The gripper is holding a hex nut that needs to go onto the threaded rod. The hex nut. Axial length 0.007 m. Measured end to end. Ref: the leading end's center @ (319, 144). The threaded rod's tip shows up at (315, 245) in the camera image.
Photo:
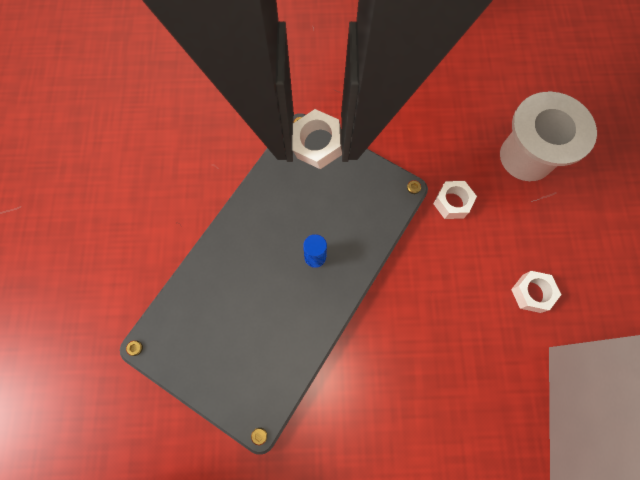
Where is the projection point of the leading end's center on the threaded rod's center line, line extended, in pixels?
(314, 215)

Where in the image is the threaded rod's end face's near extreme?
(315, 256)

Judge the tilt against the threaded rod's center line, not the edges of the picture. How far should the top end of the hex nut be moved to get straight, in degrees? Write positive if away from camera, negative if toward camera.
+8°

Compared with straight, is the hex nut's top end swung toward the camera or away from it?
The top end is swung toward the camera.

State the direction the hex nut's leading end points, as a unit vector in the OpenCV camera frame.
[0.15, 0.15, 0.98]

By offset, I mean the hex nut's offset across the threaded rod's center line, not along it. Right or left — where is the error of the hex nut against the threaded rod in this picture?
Right

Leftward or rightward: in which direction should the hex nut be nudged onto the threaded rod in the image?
Leftward

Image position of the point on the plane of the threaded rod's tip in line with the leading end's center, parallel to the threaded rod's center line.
(319, 185)

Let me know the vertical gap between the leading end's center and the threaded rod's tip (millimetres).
28.1 mm

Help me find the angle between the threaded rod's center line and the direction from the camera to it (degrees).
17°

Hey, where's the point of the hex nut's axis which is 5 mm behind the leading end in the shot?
(316, 137)

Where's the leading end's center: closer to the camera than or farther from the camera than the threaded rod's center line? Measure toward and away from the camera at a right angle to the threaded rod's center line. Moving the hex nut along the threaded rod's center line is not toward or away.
farther

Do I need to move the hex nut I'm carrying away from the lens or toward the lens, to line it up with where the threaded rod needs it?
I need to move it toward the lens.

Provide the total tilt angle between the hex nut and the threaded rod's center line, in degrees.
12°
